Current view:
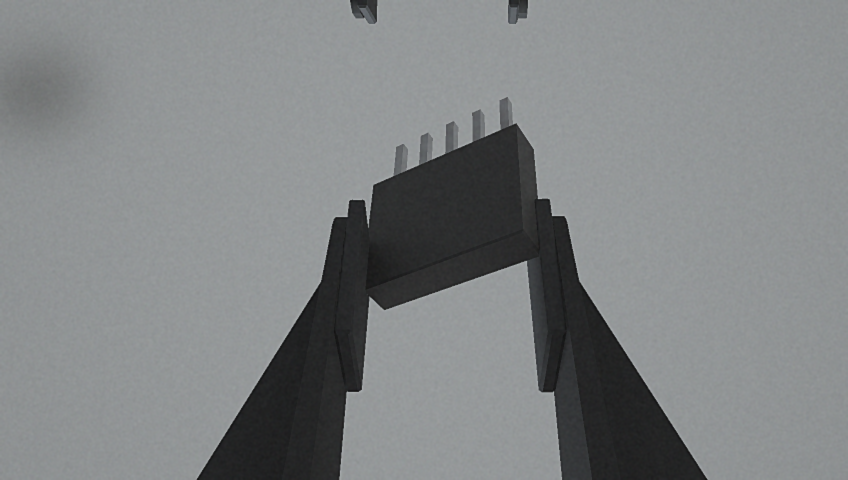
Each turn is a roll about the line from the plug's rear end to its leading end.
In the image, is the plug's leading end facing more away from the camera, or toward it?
away
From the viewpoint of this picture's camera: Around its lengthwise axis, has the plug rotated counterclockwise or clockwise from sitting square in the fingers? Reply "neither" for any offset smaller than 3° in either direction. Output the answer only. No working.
counterclockwise
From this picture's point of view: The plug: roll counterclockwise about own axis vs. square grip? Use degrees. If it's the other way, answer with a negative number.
30.1
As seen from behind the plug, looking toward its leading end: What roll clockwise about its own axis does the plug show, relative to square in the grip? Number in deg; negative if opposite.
-30.1
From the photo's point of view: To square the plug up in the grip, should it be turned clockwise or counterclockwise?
clockwise
